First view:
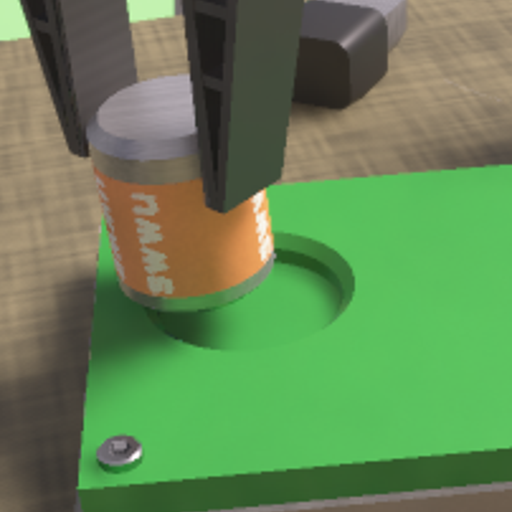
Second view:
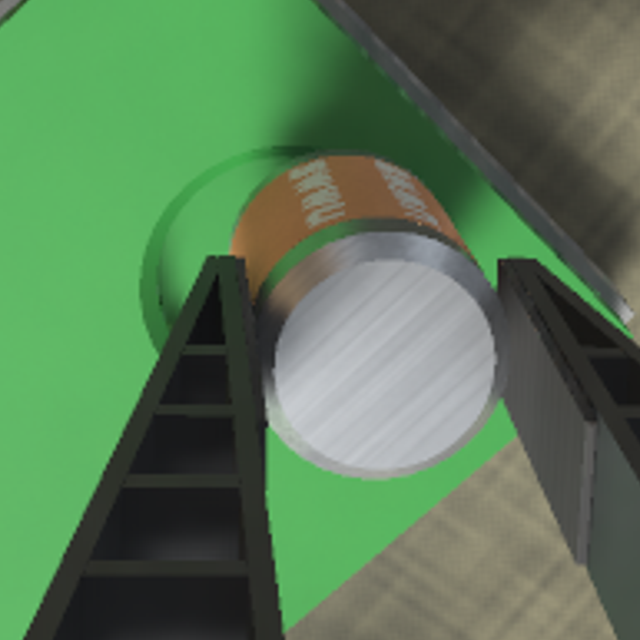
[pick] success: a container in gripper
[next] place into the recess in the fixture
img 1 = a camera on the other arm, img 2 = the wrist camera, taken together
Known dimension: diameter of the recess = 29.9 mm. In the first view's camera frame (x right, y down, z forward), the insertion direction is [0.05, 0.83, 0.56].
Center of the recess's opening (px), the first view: (249, 287)
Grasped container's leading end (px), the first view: (198, 276)
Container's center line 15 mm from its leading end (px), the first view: (183, 193)
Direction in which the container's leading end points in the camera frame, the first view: [0.10, 0.82, 0.56]
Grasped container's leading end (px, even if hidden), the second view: (336, 250)
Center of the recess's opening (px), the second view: (288, 287)
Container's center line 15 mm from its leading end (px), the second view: (358, 303)
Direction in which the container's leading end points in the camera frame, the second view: [-0.05, -0.16, 0.98]
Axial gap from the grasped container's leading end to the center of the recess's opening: 4 mm
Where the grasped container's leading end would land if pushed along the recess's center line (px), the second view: (332, 237)
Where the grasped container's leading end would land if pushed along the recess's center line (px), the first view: (200, 295)
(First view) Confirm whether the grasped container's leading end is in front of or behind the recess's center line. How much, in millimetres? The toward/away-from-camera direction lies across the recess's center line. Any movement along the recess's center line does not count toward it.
1 mm in front
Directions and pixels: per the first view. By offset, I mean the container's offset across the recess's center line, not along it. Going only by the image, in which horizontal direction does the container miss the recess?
Leftward
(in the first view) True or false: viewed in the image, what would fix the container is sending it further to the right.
True
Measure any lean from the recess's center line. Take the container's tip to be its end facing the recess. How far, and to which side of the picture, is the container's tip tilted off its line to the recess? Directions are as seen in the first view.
2.8° to the right
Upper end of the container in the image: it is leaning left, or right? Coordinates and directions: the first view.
left
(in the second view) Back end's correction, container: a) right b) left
b
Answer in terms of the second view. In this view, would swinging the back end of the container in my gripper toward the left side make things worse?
No
